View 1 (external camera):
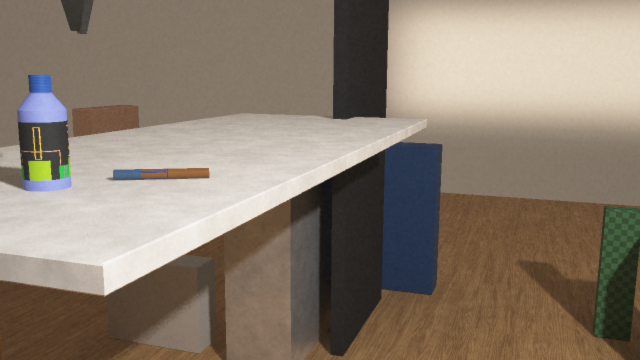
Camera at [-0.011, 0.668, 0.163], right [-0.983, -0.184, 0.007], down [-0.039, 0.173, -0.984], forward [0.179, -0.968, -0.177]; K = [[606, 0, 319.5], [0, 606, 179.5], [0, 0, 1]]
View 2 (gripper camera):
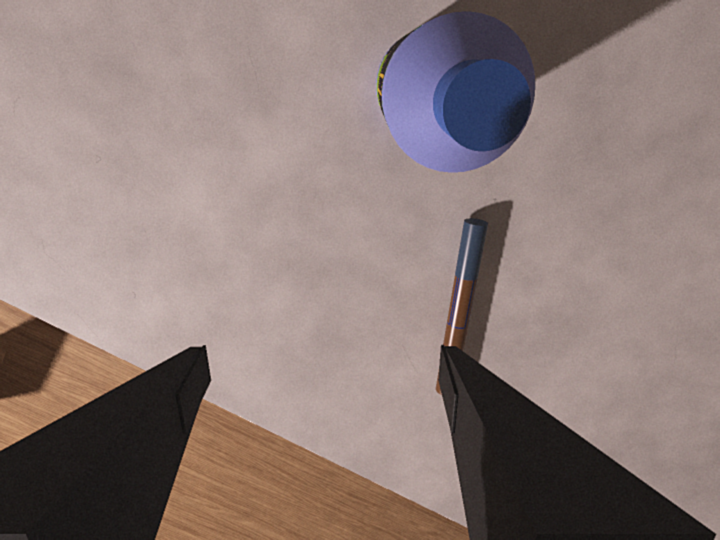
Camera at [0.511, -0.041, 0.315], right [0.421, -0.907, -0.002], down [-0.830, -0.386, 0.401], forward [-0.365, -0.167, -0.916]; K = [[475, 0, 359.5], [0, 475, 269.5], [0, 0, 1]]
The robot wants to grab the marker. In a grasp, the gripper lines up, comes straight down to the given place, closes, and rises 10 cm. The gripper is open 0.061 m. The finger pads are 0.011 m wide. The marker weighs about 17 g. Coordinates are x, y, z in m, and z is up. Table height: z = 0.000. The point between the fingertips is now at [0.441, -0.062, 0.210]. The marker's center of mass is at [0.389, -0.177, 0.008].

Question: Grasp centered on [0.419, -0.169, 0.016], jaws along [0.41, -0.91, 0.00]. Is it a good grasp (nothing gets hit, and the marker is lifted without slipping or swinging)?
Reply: No.
